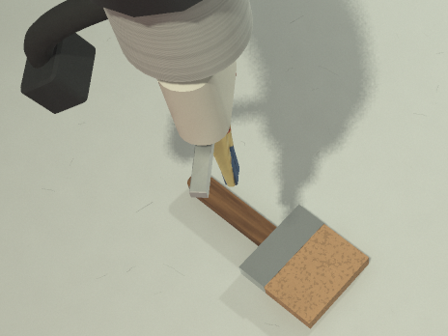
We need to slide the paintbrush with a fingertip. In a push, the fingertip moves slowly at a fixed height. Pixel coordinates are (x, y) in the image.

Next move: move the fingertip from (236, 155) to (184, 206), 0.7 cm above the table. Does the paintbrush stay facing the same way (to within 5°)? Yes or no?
No
